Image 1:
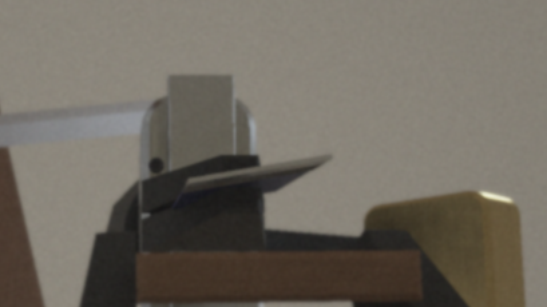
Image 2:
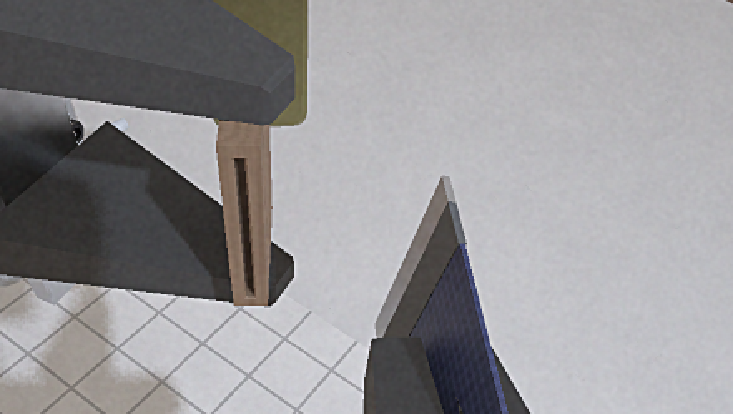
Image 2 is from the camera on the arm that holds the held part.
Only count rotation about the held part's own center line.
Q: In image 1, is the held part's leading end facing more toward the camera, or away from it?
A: toward
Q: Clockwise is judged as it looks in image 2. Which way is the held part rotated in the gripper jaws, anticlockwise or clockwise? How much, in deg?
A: clockwise, 10°
